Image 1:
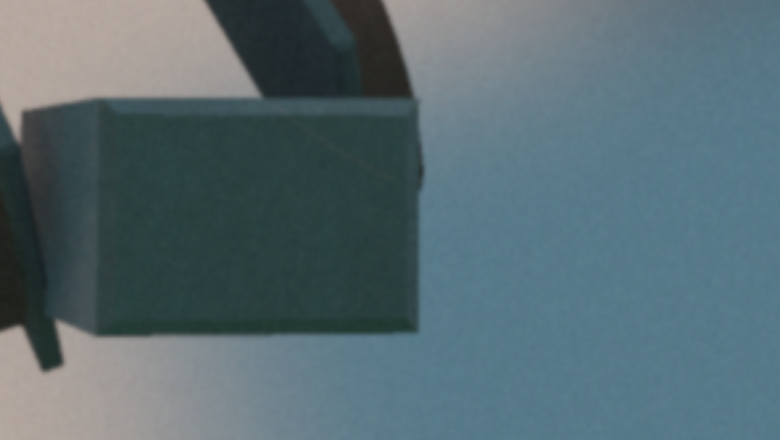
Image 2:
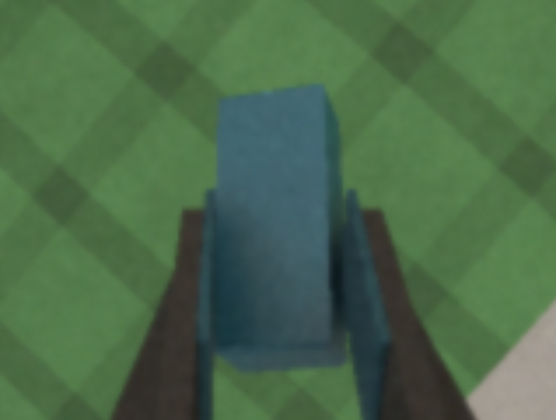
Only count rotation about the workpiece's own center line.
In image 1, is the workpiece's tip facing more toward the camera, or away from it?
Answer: Toward

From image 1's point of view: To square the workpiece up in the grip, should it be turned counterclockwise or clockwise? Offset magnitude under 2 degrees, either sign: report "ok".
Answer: Counterclockwise

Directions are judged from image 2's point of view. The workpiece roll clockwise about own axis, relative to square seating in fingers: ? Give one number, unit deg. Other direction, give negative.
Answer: -17
